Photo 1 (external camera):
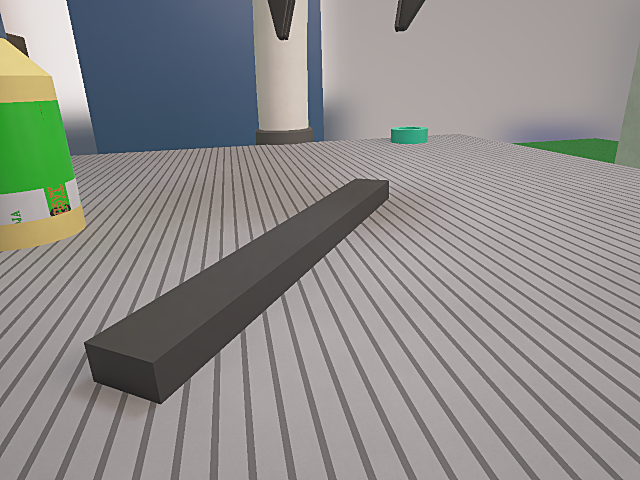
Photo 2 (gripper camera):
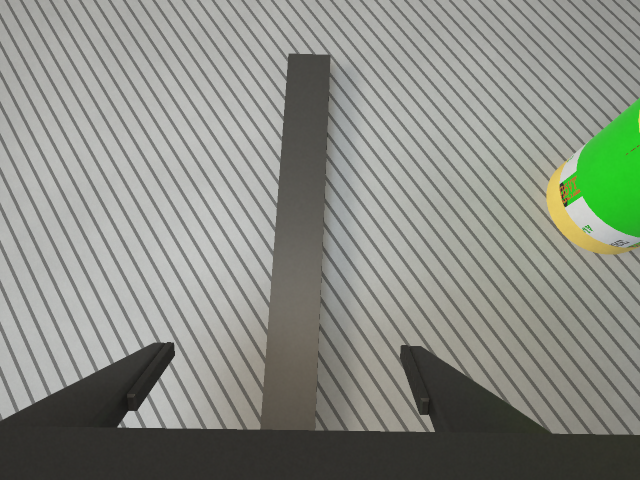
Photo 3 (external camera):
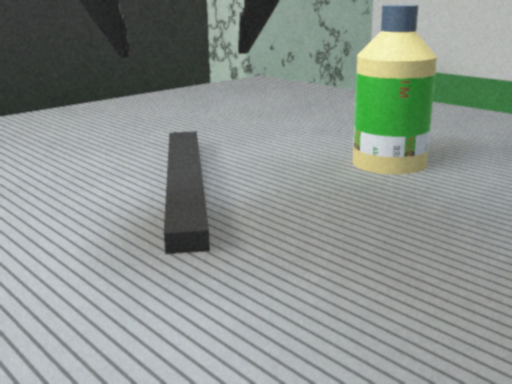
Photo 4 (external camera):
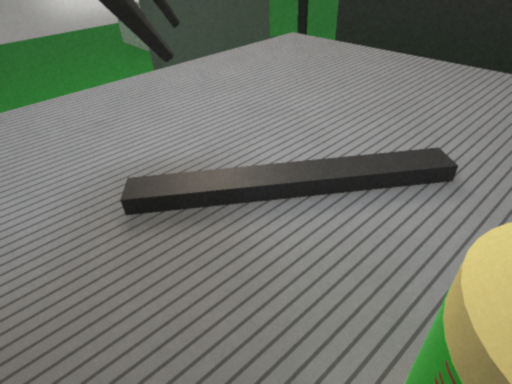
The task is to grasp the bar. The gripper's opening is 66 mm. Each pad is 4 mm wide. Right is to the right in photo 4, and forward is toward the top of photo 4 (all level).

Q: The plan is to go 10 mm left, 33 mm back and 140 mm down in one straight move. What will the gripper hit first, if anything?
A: The bar
